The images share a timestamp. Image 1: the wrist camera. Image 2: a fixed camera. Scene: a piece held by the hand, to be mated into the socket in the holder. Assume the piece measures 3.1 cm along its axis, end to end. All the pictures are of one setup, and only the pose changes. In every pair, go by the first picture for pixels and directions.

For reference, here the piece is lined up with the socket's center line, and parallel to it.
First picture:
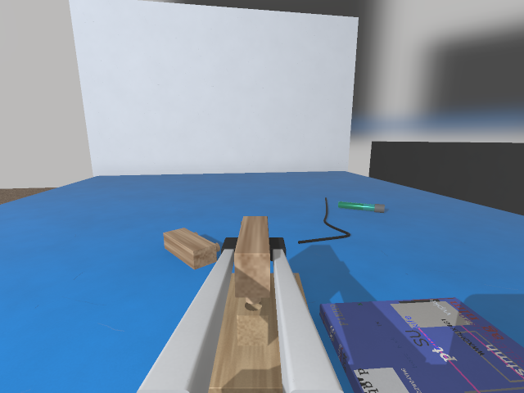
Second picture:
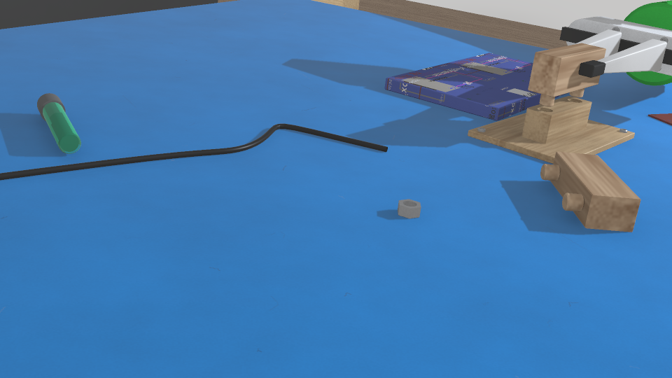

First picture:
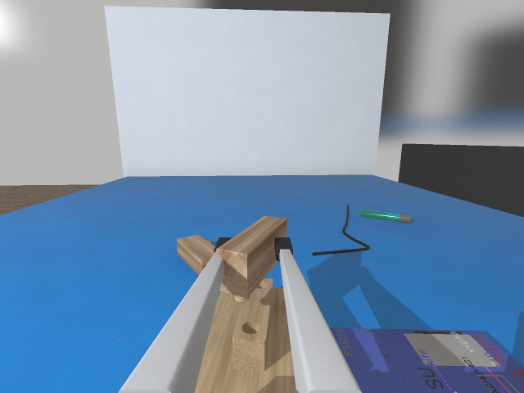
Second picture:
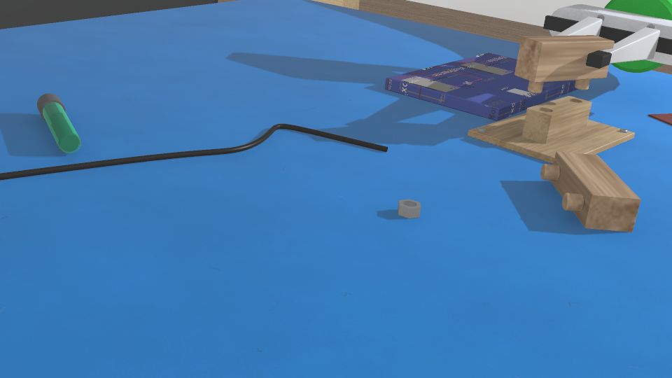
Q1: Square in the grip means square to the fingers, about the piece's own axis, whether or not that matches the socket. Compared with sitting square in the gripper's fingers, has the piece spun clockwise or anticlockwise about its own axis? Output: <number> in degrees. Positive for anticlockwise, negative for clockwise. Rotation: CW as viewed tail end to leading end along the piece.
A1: -23
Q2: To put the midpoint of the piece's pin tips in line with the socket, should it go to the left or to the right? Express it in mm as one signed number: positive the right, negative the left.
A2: -0.9
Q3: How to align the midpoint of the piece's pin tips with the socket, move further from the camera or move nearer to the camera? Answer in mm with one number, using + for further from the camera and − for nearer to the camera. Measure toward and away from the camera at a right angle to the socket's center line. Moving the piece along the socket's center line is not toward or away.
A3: -7.3
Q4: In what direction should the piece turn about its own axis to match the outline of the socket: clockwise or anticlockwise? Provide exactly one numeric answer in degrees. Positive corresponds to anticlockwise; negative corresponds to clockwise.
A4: 17

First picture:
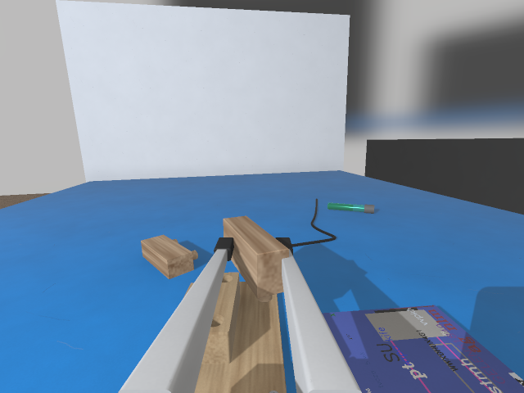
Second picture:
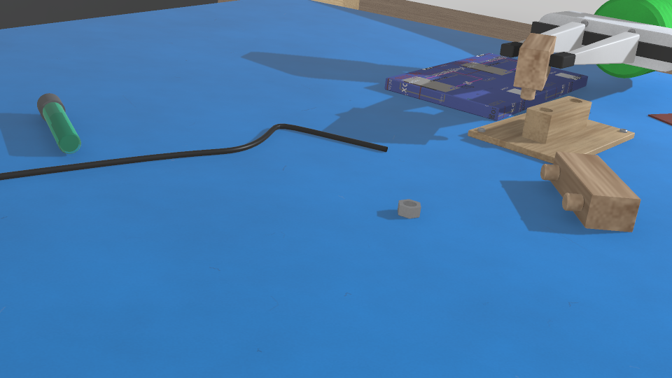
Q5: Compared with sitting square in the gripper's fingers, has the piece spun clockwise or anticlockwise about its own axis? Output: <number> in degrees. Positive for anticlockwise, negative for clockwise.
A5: 23
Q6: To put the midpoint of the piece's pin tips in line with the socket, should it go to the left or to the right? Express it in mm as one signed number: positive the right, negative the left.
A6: -17.9
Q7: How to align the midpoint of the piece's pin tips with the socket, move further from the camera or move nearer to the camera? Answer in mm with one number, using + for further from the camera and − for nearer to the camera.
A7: -6.3
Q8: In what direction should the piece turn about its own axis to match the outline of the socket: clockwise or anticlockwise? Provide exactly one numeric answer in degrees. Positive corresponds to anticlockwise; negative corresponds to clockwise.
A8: -23

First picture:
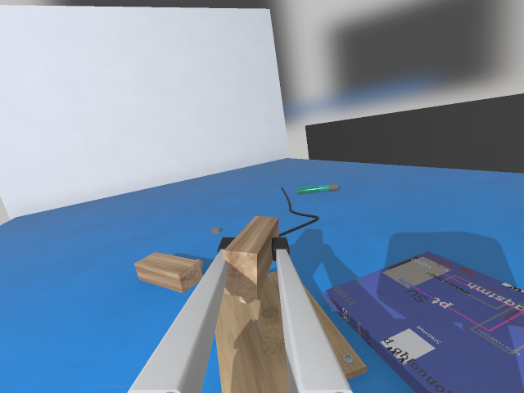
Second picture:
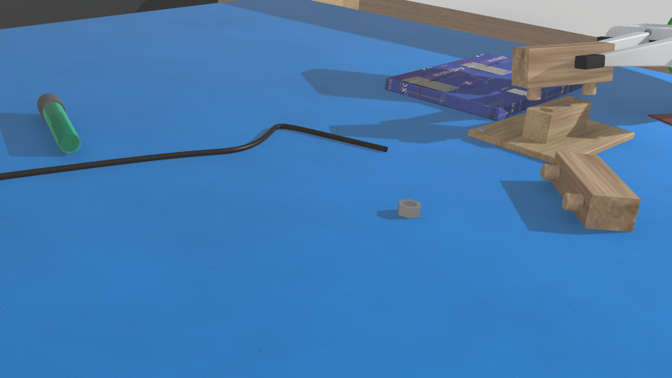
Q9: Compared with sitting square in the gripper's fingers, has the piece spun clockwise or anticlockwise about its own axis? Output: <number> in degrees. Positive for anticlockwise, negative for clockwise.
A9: -13
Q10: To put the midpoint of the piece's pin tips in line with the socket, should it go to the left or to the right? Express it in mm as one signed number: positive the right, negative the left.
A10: 1.5
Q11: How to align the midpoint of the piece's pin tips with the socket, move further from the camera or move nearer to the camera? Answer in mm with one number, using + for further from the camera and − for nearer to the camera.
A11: -3.1
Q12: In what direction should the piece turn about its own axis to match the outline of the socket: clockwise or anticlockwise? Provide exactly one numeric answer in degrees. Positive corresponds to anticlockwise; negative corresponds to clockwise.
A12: 28

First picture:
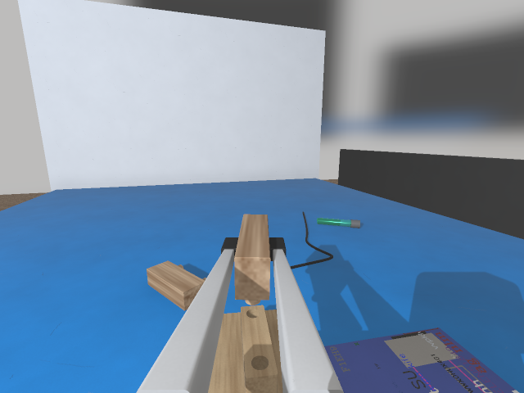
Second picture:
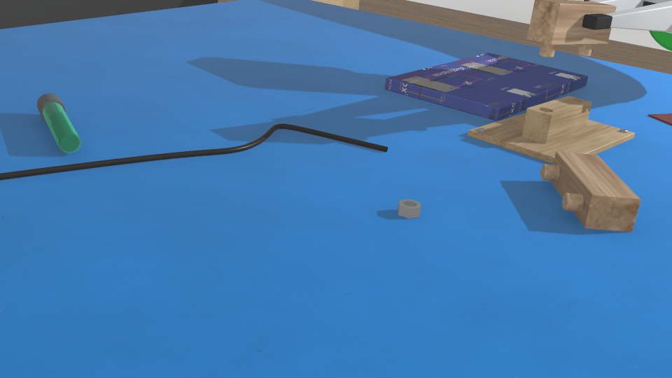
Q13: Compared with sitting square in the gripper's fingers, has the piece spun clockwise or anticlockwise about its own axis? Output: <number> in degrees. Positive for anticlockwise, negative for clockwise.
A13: 0
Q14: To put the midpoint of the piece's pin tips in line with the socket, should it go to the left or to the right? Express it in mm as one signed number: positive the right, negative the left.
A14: 1.0
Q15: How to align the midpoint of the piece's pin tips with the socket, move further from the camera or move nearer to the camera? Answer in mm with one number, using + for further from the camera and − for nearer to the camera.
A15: -8.4
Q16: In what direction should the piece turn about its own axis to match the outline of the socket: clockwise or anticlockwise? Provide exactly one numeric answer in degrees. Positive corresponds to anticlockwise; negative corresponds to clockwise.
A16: 7

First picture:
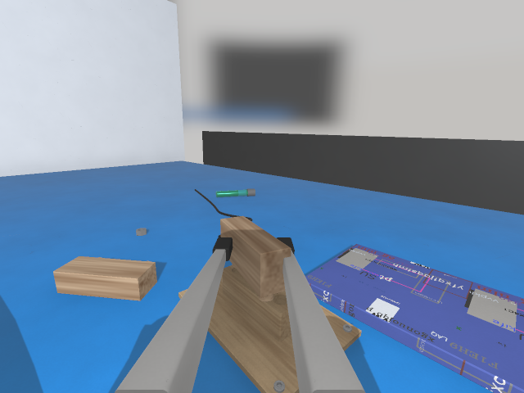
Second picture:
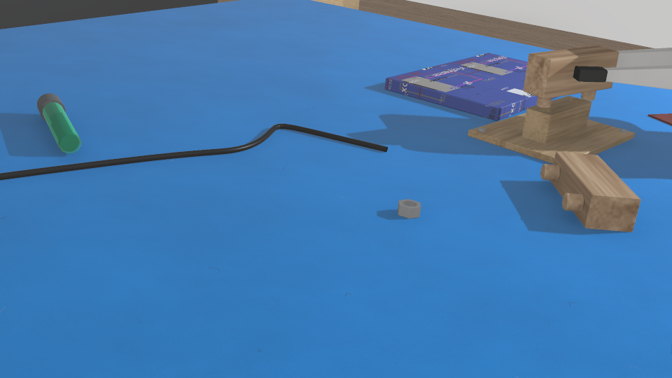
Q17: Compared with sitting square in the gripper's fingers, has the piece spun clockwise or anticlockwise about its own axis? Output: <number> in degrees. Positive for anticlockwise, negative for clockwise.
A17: 26
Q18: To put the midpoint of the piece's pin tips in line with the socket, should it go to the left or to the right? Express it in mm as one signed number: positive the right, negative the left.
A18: 4.3
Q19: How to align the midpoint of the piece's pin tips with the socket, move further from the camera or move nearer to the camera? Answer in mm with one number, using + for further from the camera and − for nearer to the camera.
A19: 1.0
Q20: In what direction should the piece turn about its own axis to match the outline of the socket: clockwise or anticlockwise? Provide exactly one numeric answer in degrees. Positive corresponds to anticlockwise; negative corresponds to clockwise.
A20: 14
